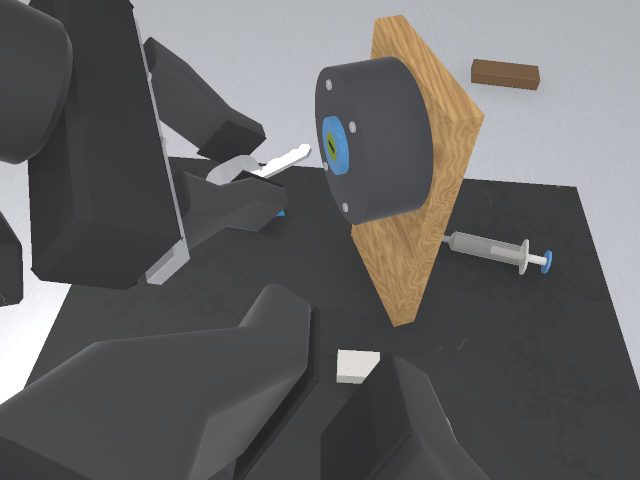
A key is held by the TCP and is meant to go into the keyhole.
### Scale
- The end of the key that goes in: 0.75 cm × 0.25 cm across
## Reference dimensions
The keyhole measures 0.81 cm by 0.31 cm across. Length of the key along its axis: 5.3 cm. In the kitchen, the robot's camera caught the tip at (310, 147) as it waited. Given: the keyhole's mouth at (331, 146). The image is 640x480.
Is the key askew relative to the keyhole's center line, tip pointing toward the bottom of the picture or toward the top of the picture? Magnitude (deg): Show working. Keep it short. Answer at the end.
Tip at (310, 147)
20 mm back along its center line: (272, 166)
If it were straight, that would be at (268, 156)
The difference has a component of 11.3 px toward the bottom of the picture
At about 2.2 px/mm, that's 11.3 / 2.2 = 5.1 mm
Its rear end leans asin(5.1 / 20) = 15° that way, so its tip points toward the top of the picture
=> 15° up
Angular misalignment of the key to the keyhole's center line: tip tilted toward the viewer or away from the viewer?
toward
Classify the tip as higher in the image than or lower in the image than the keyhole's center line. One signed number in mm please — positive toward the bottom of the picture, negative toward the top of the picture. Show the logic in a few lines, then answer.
Tip at (310, 147), keyhole at (331, 146)
Gap along the axis ≈ 9.6 mm
Pushed straight in, it lands at (330, 143)
Its miss has a component of 3.6 px toward the top of the picture
Scale that way ≈ 2.18 px/mm
Offset = 3.6 / 2.18 = 1.7 mm
=> -1.7
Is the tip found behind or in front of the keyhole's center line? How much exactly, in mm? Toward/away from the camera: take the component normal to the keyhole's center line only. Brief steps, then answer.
Tip at (310, 147), keyhole at (331, 146)
Gap along the axis ≈ 9.6 mm
Pushed straight in, it lands at (330, 143)
Its miss has a component of 0.7 px away from the viewer
Scale that way ≈ 0.57 px/mm
Offset = 0.7 / 0.57 = 1.2 mm
=> 1.2 mm behind
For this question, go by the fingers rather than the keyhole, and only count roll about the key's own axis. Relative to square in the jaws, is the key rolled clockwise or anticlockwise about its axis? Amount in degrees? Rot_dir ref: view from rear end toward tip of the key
Can't tell exactly from this view: probably between 13° clockwise and 16° anticlockwise. A closer look or another angle would help.
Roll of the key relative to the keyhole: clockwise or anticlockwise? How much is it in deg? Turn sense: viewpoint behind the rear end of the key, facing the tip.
Unclear from this view: probably between 23° clockwise and 5° anticlockwise. I'd look again from closer, or from another side.
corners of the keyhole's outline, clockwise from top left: (328, 138), (334, 149), (334, 154), (328, 143)
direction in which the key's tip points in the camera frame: [0.90, -0.44, -0.09]
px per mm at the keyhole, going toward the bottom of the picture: 2.2
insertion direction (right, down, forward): [0.95, -0.24, 0.21]
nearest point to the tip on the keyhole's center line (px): (311, 150)
